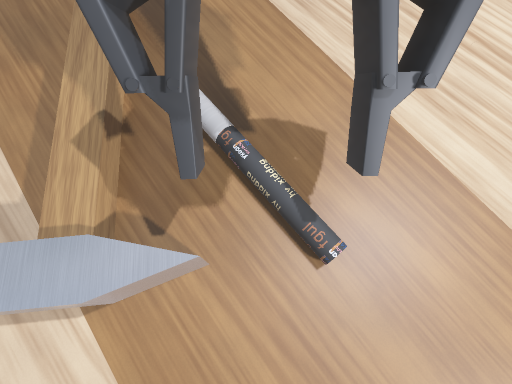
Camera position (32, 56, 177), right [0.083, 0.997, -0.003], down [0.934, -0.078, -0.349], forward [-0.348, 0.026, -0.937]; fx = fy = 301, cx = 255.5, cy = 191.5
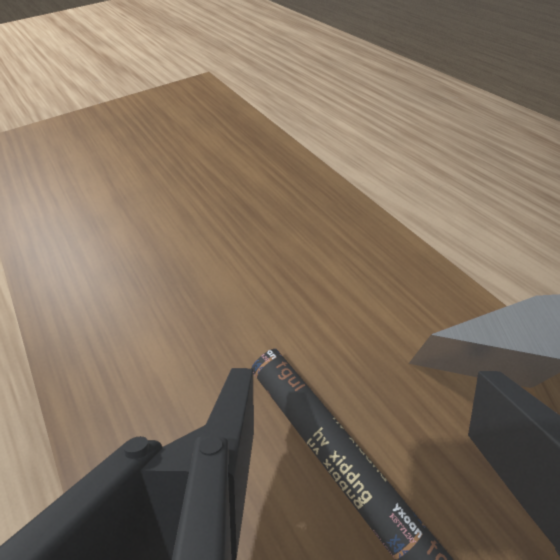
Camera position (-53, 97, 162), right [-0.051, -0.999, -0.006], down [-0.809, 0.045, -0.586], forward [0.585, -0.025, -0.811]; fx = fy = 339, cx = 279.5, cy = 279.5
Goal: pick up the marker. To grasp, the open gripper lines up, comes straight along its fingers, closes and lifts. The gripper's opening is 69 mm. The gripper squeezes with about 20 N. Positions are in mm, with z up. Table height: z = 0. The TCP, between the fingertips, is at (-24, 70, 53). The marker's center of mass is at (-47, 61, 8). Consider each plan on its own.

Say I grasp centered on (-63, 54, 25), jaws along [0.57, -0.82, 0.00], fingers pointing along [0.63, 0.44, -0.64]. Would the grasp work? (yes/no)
no

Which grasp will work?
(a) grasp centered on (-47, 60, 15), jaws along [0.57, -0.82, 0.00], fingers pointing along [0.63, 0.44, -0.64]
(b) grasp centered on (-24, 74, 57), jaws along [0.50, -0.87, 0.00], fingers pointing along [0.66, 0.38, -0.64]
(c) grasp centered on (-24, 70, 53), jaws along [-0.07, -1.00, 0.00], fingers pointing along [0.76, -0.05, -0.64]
(a)

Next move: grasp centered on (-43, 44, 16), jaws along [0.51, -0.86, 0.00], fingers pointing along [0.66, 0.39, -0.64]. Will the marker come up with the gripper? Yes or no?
Yes

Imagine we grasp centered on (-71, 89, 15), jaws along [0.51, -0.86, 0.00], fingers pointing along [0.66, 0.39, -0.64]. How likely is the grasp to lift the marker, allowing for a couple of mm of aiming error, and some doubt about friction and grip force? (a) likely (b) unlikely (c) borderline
b

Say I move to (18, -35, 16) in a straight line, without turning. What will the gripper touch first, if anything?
The hammer

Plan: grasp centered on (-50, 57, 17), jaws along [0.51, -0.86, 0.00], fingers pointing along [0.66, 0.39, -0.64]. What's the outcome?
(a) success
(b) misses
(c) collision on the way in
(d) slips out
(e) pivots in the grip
a

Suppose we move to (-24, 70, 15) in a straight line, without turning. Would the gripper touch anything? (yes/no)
no

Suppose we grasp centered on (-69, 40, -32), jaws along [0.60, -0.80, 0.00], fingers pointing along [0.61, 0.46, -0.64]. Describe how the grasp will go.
A finger hits the hammer on the way in.

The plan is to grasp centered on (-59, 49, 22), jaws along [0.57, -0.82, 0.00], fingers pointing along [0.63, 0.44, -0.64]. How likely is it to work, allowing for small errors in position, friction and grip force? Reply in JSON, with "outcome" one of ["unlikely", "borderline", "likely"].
{"outcome": "borderline"}
